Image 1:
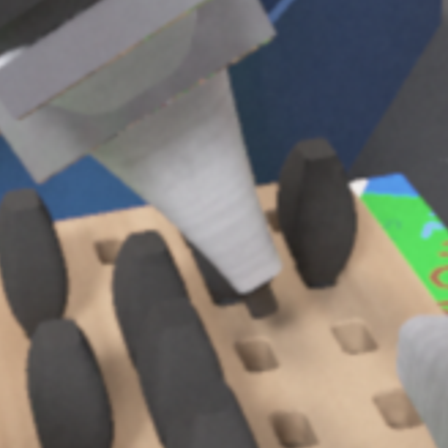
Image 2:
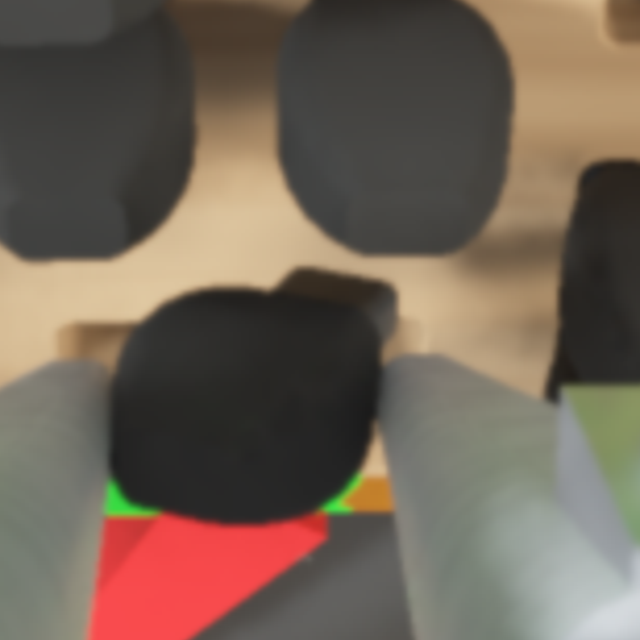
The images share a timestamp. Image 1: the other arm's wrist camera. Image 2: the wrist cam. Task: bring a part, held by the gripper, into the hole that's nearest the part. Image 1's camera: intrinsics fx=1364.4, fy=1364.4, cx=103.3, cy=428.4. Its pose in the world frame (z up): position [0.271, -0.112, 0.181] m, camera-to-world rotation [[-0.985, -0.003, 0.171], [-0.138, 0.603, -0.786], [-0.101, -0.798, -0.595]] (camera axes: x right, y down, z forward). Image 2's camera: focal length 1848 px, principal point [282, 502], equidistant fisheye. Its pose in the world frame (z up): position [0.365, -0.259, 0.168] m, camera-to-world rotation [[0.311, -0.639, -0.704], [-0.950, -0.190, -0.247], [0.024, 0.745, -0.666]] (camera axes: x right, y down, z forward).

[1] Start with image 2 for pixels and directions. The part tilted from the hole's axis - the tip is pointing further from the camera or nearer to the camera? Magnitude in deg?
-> 23 degrees further
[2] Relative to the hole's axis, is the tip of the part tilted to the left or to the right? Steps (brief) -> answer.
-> Tip at [343, 301]
30 mm back along its center line: [178, 472]
If it were straight, that would be at [366, 633]
The difference has a component of 169.6 px to the left
At about 16.92 px/mm, that's 169.6 / 16.92 = 10.0 mm
Its back end leans asin(10.0 / 30) = 19° that way, so its tip points to the right
Final answer: right
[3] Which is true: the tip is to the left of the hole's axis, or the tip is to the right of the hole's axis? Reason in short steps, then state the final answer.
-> Tip at [343, 301], hole at [374, 191]
Gap along the axis ≈ 12.6 mm
Pushed straight in, it lands at [335, 191]
Its miss has a component of 38.0 px to the left
Scale that way ≈ 13.06 px/mm
Offset = 38.0 / 13.06 = 2.9 mm
Final answer: left
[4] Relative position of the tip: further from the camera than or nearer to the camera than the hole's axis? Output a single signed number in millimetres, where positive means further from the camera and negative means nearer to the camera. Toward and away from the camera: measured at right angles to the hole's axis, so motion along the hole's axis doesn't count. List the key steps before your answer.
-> Image 2: tip at [343, 301], hole at [374, 191]
Image 1: tip at [259, 296], hole at [257, 354]
Let g be the gap along the axis, d the offset away from image 2's camera, and s the offset to the right in image 2
s ≈ -2.9 mm
In image 2 it looks 7.6 mm out along the axis: 0.63 g + 0.78 d + 0.01 s = 7.6
In image 1 it looks 0.7 mm across the axis (right is positive): 0.94 d - 0.33 s = 0.7
Solving: g = 12.4 mm, d = -0.3 mm
Final answer: -0.3
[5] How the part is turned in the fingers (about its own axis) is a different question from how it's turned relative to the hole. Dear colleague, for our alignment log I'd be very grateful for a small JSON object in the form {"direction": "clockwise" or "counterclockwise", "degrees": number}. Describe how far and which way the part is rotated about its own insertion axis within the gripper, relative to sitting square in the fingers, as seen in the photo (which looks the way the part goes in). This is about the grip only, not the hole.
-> {"direction": "clockwise", "degrees": 4}
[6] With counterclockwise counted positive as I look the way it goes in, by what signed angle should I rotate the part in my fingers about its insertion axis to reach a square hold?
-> 4°
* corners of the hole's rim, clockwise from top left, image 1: [233, 342], [266, 336], [281, 366], [247, 373]
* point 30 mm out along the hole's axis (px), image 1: [250, 186]
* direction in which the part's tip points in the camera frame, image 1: [0.36, 0.42, 0.84]
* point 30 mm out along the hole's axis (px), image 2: [401, 479]
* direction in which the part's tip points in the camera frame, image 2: [0.35, -0.42, 0.84]
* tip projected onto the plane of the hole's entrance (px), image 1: [261, 364]
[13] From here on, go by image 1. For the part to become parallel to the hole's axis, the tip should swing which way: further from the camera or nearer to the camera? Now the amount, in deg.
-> 27 degrees nearer
